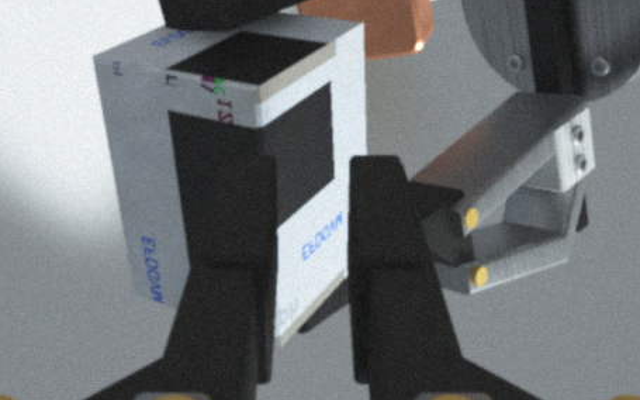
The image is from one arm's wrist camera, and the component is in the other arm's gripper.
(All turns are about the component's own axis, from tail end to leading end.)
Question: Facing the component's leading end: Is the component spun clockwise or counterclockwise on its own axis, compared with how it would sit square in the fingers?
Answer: clockwise
